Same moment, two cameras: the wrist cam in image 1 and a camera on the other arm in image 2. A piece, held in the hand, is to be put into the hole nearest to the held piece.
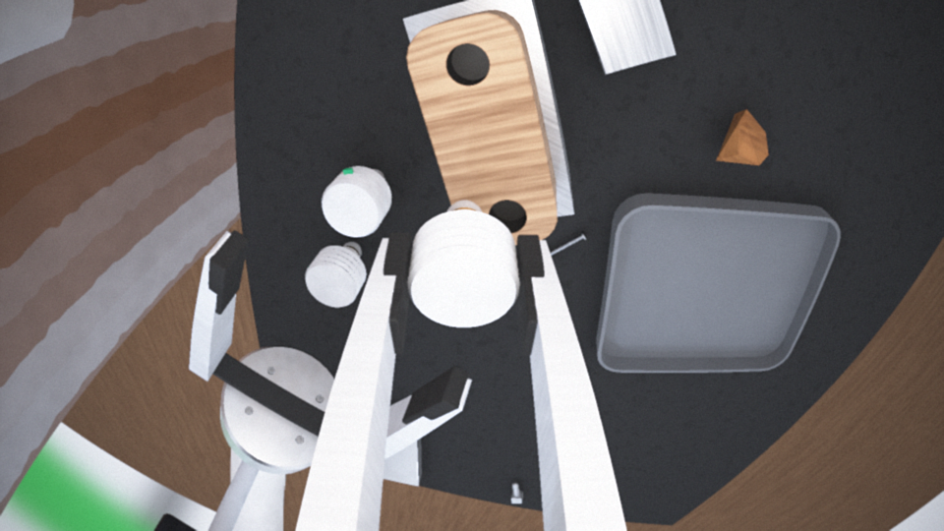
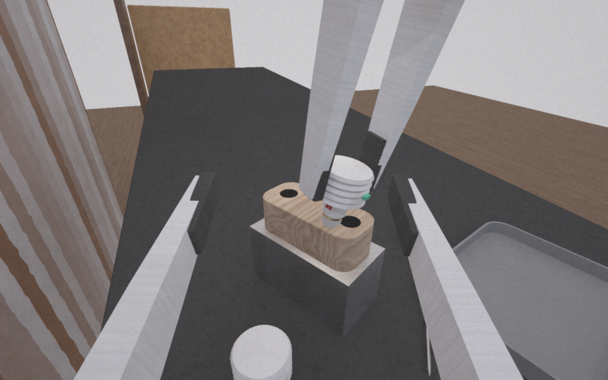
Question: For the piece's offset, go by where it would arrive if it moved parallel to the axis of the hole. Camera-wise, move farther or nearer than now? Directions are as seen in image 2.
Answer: Farther

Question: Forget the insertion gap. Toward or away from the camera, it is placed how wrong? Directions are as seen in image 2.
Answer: Too much toward the camera

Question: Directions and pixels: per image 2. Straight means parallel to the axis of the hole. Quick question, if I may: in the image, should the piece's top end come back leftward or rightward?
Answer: It should come back 11° leftward.

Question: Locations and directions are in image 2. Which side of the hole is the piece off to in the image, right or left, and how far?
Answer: Left, 14 mm
